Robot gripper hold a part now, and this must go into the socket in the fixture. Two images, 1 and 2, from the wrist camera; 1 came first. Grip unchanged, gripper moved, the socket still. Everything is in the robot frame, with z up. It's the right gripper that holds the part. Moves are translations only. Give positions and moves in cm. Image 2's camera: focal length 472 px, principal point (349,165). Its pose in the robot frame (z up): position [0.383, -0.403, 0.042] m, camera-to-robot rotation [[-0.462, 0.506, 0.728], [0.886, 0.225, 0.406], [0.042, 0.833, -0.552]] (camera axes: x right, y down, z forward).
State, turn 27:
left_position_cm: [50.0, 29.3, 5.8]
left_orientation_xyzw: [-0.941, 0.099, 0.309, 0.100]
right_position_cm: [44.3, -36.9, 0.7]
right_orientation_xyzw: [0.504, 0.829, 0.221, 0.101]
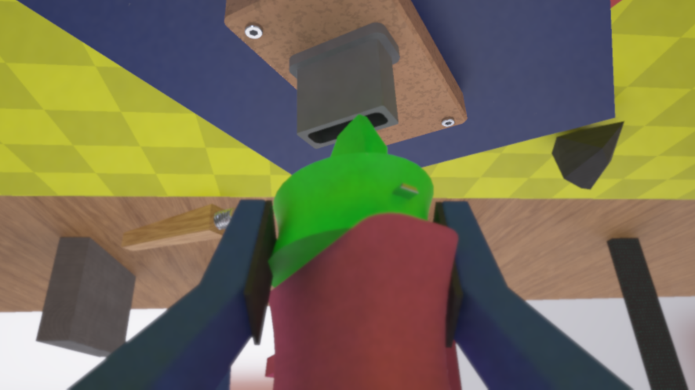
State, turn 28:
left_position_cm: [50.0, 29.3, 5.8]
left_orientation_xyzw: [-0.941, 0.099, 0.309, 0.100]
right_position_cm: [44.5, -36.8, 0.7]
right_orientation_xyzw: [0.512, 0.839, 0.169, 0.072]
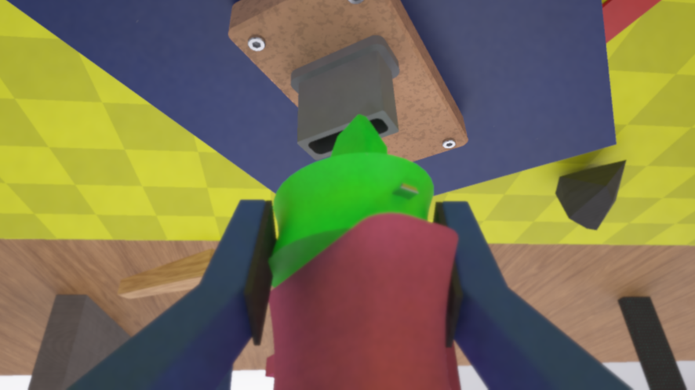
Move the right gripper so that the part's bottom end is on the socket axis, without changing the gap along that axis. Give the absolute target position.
[45.7, -36.2, 0.7]
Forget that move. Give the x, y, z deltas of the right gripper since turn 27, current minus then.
[0.2, 0.1, 0.0]
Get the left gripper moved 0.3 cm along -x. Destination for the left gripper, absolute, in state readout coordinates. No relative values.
[49.7, 29.3, 5.8]
